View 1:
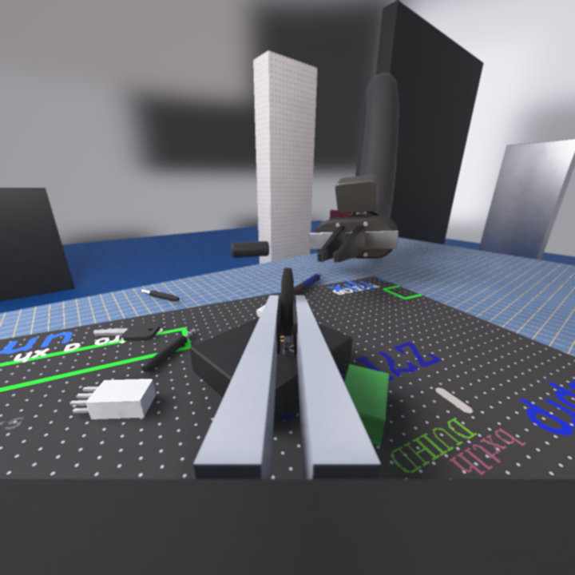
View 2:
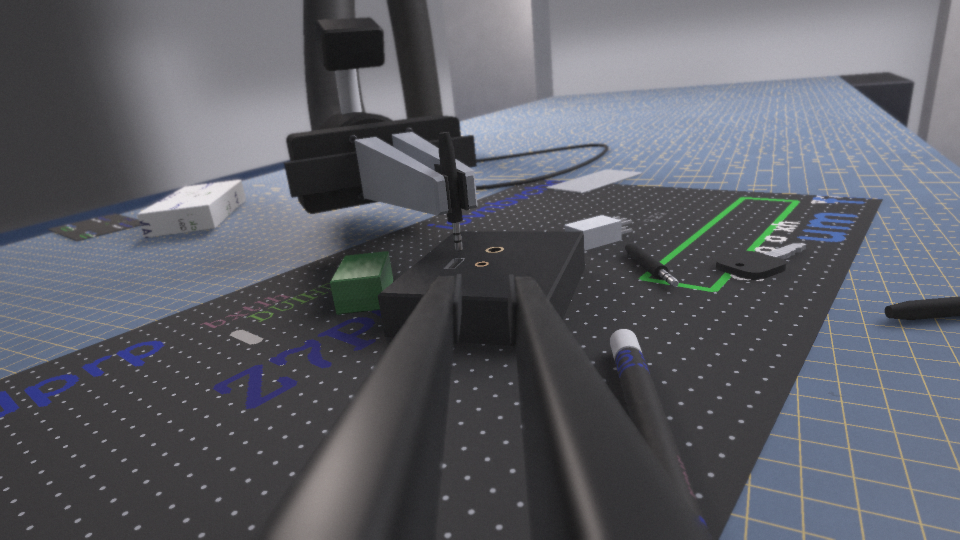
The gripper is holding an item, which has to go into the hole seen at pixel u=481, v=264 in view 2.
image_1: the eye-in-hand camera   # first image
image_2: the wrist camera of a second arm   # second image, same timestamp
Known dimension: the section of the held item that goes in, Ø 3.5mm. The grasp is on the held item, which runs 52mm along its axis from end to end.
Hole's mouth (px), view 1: (283, 338)
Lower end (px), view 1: (286, 354)
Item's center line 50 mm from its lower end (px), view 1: (287, 273)
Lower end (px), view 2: (459, 250)
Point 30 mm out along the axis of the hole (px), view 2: (474, 194)
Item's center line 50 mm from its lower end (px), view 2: (444, 138)
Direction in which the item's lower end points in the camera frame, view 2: [0.11, 0.93, 0.34]
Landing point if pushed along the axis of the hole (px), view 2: (459, 253)
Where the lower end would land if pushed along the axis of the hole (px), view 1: (286, 356)
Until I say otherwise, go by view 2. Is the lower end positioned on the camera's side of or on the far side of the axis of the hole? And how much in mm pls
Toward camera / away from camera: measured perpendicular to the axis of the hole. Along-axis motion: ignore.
Far side, 17.6 mm
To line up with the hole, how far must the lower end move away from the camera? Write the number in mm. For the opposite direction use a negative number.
-17.6
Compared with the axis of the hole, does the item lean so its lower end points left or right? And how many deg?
Right, 1°
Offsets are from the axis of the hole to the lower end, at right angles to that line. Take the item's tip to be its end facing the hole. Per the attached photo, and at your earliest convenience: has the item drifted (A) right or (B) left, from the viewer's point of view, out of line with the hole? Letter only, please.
B
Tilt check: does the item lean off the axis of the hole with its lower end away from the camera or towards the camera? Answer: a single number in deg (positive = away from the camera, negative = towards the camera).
0
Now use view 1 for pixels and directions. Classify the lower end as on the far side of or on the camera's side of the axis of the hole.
Camera's side
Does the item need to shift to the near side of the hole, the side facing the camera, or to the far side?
far
